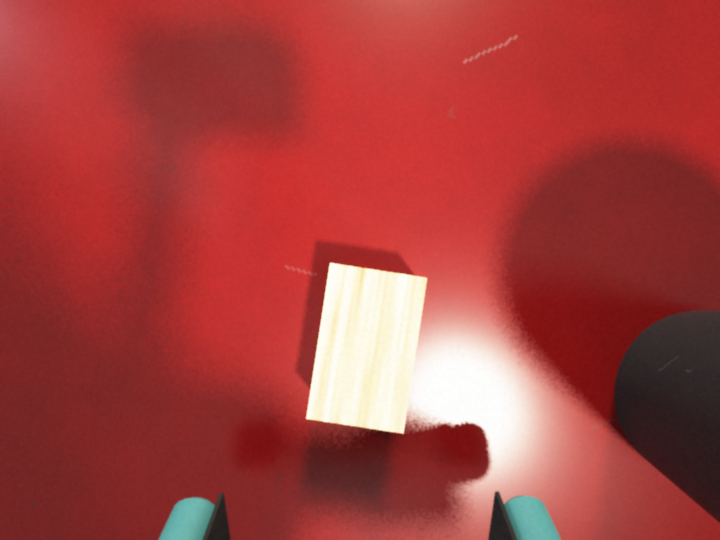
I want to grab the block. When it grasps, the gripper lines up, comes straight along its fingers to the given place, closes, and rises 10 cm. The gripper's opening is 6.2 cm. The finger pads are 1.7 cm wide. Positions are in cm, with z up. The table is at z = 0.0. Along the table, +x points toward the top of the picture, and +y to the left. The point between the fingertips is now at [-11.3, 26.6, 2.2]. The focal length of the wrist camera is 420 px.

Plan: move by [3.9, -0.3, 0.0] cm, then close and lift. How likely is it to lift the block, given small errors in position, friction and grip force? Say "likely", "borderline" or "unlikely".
borderline

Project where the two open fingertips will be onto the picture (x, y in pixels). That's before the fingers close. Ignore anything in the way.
[240, 351] and [502, 350]

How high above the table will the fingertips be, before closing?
2.1 cm
